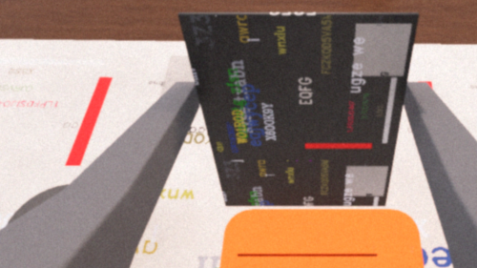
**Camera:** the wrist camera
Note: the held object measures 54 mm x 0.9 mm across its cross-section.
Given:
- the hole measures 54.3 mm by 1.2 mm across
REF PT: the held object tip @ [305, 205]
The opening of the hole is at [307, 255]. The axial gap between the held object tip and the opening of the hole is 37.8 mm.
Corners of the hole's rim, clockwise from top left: [240, 253], [374, 253], [374, 256], [240, 256]
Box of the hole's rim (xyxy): [240, 253, 374, 256]
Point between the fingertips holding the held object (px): [301, 92]
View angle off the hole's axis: 25 deg
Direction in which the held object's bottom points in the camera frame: [0.00, 0.68, 0.73]
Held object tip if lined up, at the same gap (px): [305, 206]
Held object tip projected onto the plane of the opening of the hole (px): [307, 254]

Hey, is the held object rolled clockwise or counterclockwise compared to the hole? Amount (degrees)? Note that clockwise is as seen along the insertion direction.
0 deg
